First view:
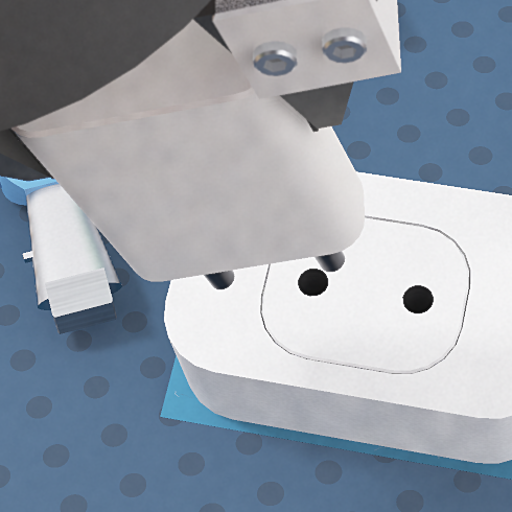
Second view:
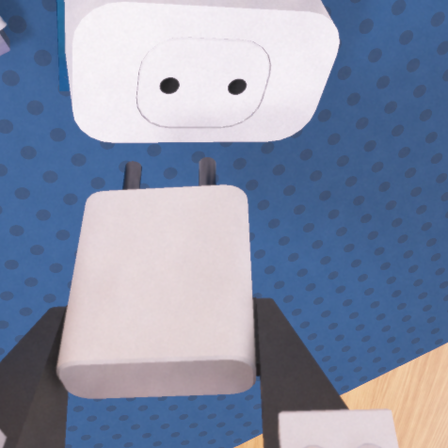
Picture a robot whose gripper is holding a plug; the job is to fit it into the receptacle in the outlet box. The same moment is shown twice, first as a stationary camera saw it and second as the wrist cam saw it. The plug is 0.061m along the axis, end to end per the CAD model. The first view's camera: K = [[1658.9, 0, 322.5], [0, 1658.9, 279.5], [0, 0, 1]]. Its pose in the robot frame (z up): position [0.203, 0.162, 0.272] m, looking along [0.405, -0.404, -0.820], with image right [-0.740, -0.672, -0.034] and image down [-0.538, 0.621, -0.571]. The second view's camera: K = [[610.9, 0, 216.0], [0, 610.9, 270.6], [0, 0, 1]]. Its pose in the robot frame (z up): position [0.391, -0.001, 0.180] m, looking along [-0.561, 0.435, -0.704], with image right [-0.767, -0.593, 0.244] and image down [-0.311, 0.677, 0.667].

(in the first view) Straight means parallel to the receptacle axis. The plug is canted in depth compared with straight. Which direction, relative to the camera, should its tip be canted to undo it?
Away from the camera

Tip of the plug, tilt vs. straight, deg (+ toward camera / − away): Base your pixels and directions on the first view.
5°

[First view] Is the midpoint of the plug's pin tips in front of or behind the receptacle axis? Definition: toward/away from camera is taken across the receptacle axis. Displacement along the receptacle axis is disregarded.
in front

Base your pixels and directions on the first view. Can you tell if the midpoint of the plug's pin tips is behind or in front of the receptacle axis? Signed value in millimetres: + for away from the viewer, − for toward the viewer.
-3

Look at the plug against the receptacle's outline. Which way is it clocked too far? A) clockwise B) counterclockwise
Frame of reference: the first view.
B

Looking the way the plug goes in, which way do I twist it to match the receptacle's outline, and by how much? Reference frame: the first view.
Clockwise, 14°

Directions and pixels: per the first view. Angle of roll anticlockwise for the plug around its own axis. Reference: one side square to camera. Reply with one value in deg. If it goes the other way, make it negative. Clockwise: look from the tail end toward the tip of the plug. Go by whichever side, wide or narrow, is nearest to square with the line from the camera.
-30

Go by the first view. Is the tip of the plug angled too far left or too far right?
Too far right

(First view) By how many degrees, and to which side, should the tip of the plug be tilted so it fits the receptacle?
11° to the left
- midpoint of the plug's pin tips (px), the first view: (277, 270)
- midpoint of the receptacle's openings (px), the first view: (365, 290)
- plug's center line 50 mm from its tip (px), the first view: (168, 113)
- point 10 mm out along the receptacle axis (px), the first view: (362, 267)
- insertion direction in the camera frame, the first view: [0.08, 0.40, 0.91]
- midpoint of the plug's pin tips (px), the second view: (170, 164)
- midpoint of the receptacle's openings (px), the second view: (203, 86)
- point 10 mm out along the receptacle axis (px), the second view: (211, 110)
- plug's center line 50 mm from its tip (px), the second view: (160, 329)
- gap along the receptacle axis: 22 mm
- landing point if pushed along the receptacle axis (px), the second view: (157, 109)
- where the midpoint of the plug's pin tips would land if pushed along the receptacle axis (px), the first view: (290, 320)

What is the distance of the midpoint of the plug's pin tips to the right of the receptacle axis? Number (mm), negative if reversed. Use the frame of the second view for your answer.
-14
